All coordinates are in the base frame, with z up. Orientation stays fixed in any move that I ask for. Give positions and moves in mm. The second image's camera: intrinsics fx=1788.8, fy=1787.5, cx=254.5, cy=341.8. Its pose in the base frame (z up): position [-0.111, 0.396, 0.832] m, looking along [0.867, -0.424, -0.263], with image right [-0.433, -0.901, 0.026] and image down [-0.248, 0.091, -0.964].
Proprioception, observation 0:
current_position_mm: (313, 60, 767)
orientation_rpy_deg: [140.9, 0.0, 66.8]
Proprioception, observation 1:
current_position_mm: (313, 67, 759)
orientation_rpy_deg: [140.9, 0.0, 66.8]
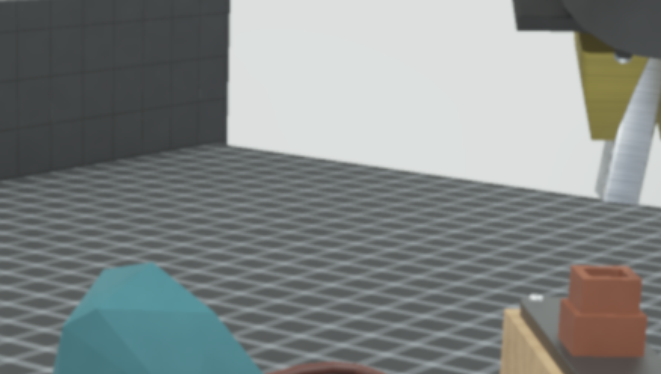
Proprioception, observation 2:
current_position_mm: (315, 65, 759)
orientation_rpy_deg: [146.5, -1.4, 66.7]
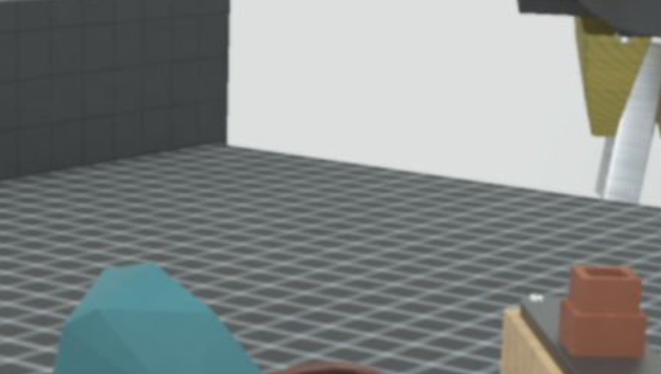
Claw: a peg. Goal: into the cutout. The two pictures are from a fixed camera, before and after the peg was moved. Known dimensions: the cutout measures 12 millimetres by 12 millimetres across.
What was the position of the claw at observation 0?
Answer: (313, 60, 767)

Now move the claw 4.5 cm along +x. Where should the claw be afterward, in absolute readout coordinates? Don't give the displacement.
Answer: (360, 65, 759)
